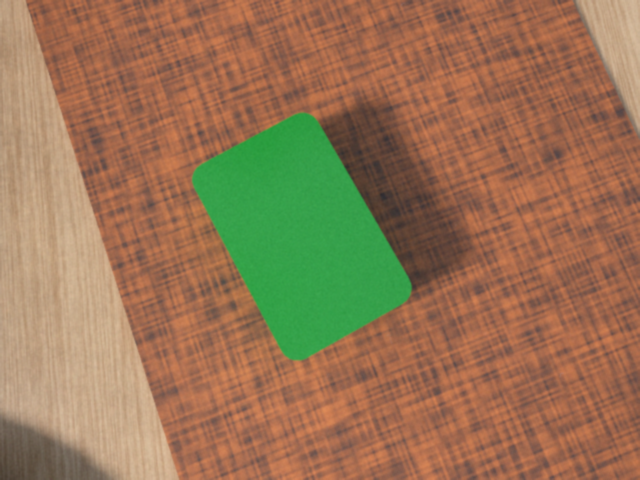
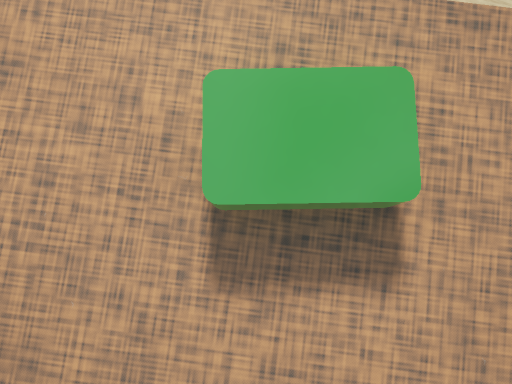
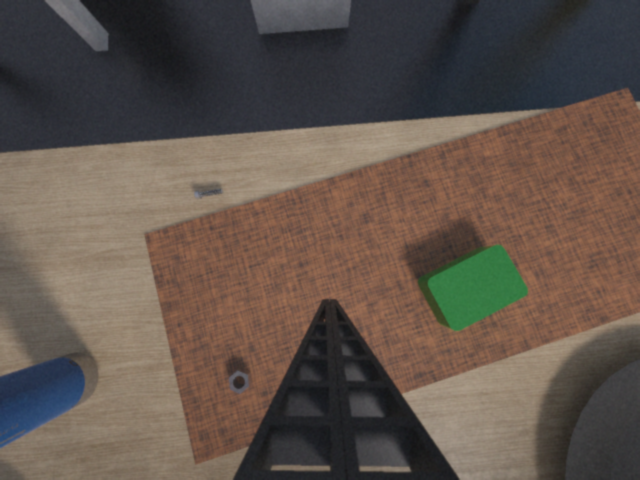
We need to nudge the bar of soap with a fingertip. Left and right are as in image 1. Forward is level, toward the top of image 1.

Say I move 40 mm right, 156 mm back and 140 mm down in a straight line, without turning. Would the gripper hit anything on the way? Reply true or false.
true
